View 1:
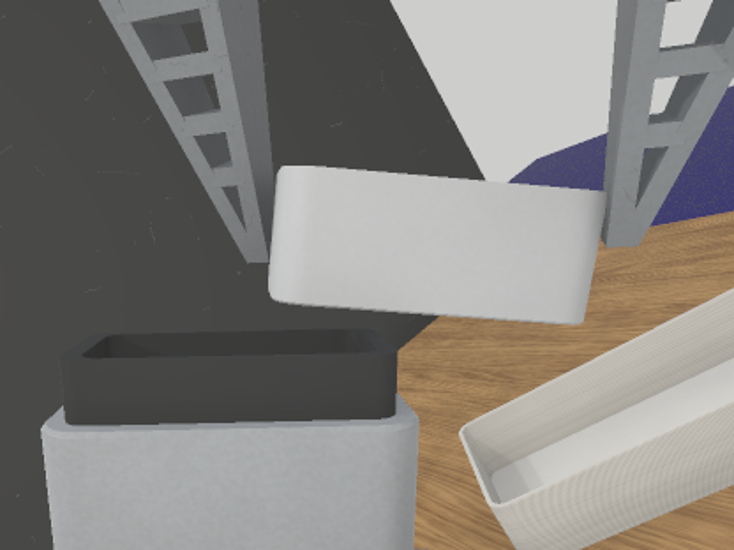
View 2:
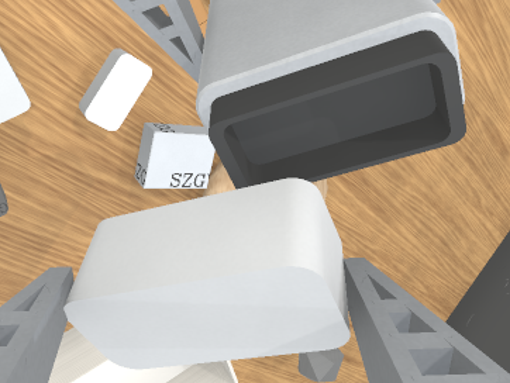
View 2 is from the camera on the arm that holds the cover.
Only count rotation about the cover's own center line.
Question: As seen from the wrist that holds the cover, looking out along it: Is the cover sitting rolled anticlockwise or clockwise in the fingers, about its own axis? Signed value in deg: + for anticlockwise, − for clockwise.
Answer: 22

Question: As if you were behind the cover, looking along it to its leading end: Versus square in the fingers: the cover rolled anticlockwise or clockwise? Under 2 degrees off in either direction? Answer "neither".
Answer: anticlockwise
